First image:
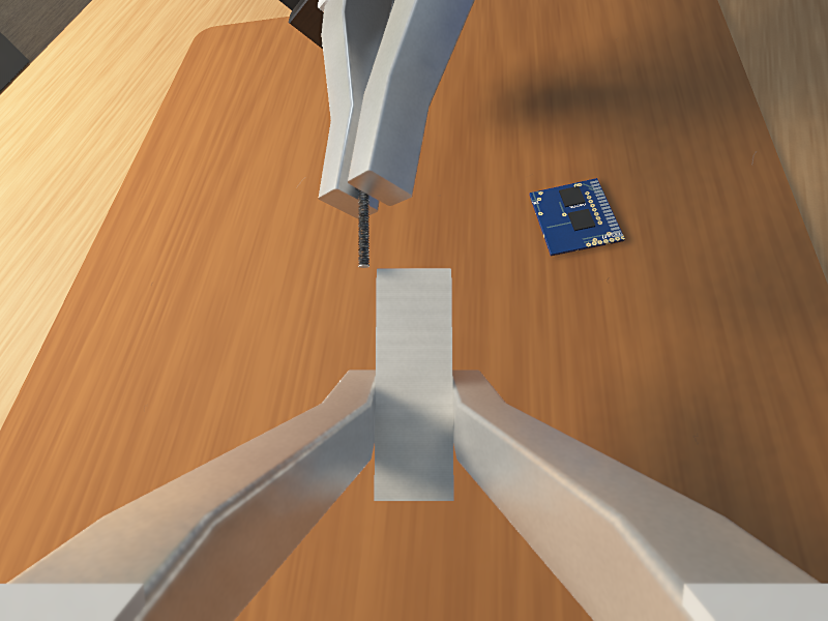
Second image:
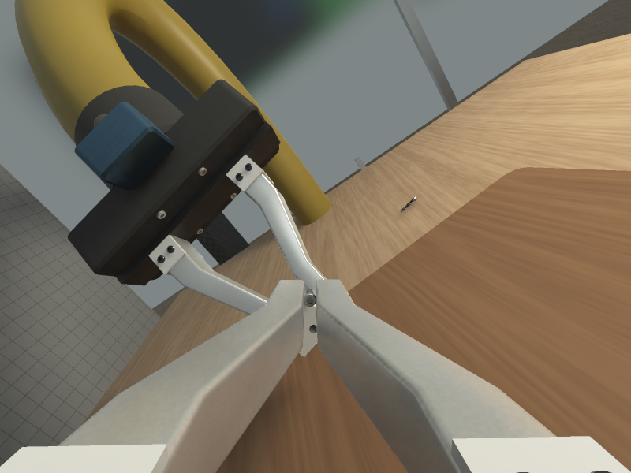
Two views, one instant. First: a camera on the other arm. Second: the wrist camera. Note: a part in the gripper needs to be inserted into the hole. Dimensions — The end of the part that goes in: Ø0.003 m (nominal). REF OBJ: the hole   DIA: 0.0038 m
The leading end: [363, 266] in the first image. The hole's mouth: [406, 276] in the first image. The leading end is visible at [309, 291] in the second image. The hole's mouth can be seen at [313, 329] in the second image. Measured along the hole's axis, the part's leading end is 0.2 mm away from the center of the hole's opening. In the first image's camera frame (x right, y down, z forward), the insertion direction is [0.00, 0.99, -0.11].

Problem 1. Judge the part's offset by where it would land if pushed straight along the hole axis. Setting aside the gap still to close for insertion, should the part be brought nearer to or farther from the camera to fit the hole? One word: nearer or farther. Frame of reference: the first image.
farther
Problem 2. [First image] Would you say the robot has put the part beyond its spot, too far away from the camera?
No
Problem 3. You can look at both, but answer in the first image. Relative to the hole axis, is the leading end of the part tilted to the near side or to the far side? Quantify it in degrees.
0°
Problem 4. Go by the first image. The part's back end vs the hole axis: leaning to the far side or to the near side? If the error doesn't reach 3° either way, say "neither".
neither
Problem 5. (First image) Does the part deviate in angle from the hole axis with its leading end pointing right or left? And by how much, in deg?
Right, 1°
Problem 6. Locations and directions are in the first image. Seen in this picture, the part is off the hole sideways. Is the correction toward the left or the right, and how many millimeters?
Toward the right, 11.6 mm
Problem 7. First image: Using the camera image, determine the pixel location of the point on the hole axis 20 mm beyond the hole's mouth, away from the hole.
[406, 210]
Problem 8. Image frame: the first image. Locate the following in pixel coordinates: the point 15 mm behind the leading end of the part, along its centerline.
[363, 211]
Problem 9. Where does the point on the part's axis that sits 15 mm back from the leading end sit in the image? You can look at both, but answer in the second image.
[309, 296]
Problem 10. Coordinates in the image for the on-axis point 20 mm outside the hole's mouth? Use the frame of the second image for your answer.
[313, 342]
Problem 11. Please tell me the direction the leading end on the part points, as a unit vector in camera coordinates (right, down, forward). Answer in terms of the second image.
[-0.02, 0.05, 1.00]
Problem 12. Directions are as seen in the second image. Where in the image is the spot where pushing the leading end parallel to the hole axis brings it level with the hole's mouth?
[309, 291]
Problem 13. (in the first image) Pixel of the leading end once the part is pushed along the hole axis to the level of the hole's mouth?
[363, 267]
